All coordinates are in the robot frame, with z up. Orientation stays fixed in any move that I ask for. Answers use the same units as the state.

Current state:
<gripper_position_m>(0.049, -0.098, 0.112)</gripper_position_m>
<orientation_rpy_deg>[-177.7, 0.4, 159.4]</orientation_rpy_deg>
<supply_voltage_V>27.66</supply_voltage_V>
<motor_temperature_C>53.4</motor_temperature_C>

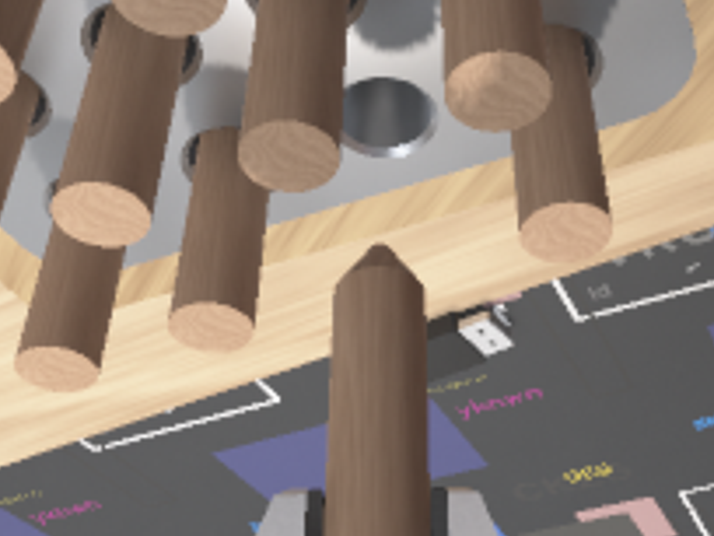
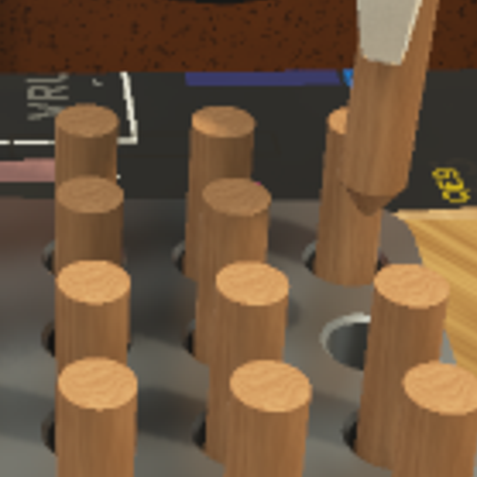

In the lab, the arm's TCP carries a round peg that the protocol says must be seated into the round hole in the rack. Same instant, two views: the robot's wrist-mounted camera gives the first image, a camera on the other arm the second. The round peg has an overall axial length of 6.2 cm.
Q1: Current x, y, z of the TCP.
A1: (0.049, -0.098, 0.112)

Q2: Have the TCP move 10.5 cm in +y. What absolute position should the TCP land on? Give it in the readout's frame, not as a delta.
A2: (0.049, 0.007, 0.112)
